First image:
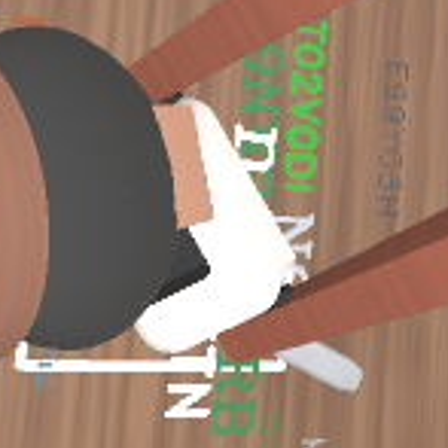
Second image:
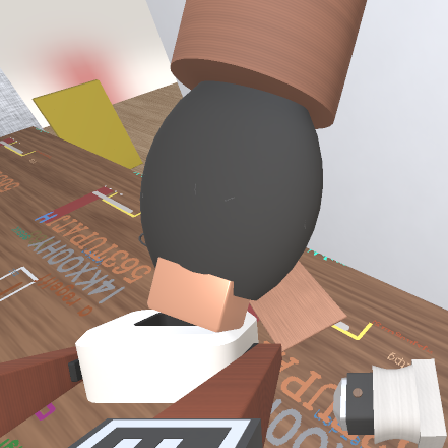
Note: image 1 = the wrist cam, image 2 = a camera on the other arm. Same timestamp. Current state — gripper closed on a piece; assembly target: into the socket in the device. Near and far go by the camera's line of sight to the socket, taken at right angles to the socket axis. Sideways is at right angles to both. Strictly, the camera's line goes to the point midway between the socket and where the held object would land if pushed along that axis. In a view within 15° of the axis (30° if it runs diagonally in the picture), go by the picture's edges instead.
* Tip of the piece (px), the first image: [177, 167]
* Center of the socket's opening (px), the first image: [147, 235]
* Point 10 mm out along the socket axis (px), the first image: [130, 257]
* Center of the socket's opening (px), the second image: [187, 318]
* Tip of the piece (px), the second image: [196, 318]
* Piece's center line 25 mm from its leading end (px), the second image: [223, 210]
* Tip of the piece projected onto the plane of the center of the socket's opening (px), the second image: [197, 331]
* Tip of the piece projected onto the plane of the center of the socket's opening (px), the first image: [182, 162]
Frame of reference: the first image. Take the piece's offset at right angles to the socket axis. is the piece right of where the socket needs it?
yes
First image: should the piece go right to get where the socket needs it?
no
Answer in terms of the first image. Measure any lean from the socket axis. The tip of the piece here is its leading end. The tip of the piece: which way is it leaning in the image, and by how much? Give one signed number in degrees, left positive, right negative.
-16°
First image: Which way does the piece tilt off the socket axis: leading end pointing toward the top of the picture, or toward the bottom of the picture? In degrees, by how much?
11° down
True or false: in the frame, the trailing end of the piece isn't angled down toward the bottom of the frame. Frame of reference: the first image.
True
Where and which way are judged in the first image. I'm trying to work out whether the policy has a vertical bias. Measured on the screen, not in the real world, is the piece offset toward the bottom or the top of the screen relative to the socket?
Top
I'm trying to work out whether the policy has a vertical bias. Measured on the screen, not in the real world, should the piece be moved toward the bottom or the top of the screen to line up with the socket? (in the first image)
Bottom
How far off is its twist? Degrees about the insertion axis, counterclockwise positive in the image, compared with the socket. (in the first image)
-13
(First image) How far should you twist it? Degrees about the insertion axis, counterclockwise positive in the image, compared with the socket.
+13
